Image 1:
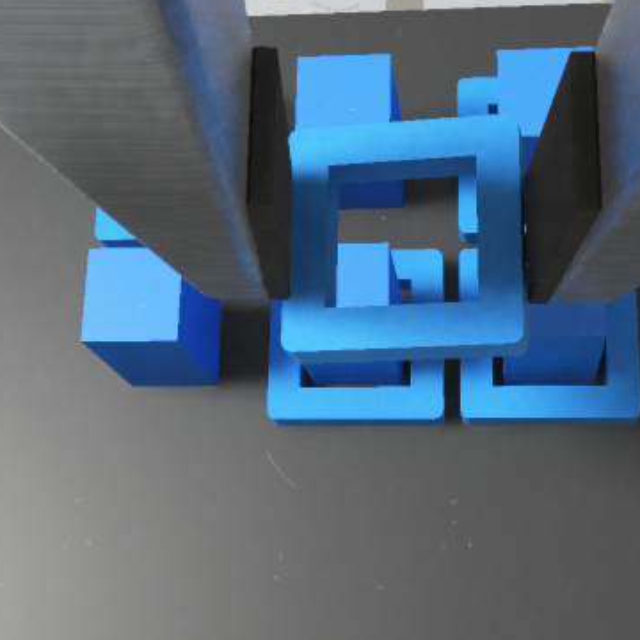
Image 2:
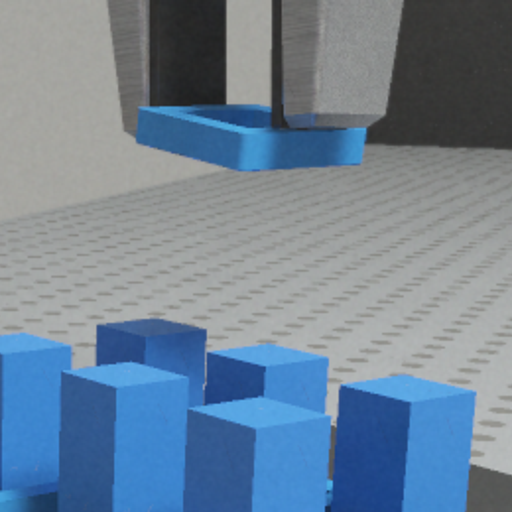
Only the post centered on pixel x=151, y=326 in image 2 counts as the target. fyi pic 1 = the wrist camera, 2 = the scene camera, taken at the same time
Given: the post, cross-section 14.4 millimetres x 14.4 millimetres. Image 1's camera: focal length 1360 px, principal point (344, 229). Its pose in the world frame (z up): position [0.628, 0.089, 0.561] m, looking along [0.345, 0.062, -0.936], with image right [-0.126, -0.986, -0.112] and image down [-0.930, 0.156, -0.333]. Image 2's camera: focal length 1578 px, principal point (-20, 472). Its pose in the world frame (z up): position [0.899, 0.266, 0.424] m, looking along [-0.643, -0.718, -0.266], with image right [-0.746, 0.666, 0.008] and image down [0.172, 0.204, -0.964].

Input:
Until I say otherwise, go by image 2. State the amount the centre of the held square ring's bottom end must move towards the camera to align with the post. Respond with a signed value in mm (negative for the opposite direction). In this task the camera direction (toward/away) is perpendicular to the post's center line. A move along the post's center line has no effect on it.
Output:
-11

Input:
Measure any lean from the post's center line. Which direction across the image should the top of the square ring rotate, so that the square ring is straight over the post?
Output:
Left

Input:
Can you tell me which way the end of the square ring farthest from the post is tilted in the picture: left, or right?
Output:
Right

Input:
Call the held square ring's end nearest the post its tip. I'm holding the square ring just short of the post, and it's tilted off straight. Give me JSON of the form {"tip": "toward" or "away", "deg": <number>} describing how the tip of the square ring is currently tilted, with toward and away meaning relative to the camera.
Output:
{"tip": "away", "deg": 5}

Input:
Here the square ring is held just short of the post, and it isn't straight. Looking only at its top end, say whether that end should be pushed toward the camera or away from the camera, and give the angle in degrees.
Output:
Away from the camera, 5°

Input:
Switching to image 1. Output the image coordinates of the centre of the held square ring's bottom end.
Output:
(409, 247)

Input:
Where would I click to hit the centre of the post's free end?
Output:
(552, 287)

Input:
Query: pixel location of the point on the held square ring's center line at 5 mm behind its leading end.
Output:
(402, 234)

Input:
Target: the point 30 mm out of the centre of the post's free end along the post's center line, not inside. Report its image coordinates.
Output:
(560, 215)

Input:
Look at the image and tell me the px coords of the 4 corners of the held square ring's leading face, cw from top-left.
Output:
(301, 148), (523, 133), (529, 356), (293, 364)

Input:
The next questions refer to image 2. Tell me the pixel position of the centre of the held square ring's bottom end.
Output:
(247, 153)

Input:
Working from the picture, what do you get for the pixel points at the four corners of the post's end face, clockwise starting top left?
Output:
(96, 324), (156, 317), (206, 329), (145, 336)

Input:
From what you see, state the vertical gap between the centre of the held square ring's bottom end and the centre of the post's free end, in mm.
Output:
32

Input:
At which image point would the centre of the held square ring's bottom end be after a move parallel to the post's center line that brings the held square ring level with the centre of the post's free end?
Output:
(237, 340)

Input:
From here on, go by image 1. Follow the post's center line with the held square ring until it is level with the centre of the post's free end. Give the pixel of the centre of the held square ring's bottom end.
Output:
(425, 320)

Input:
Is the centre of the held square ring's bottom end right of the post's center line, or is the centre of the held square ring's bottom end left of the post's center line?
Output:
left
